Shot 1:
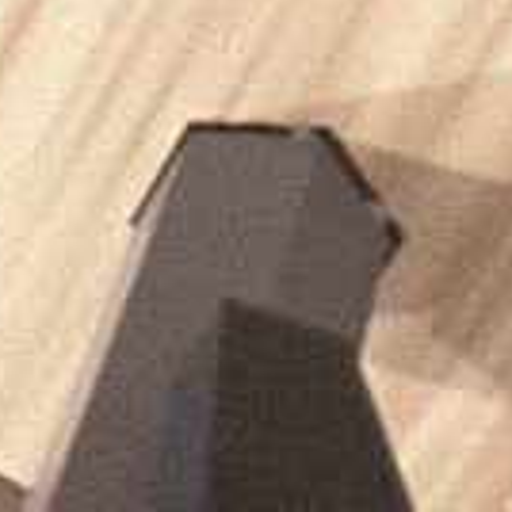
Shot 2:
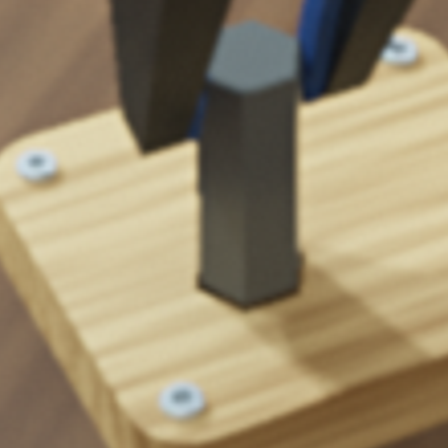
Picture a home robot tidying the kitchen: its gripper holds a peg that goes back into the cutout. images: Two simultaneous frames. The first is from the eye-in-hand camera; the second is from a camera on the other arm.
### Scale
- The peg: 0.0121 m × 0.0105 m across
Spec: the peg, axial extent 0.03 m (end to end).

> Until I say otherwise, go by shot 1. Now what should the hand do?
It's lined up and straight, so push it straight in.

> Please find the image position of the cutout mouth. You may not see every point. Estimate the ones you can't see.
(266, 229)

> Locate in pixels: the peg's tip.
(262, 228)

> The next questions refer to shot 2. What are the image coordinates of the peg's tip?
(250, 267)

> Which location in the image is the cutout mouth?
(250, 270)

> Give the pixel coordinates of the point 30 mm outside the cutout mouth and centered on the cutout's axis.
(248, 59)

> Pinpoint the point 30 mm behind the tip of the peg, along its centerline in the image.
(247, 55)

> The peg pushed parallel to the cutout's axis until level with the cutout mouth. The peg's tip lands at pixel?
(250, 268)

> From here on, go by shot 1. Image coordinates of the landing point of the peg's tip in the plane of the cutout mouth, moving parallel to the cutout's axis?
(262, 226)
